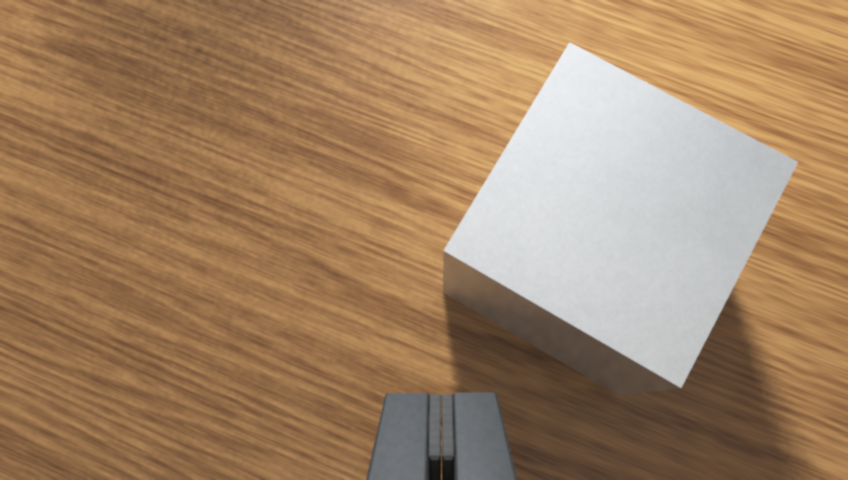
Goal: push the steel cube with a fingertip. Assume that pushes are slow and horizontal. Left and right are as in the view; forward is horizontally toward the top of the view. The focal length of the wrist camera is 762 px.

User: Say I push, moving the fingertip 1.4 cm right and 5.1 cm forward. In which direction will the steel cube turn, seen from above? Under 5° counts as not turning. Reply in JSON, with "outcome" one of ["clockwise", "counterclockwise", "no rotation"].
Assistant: {"outcome": "clockwise"}

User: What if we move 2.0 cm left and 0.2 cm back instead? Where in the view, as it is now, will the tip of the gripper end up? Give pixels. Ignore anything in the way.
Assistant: (341, 450)
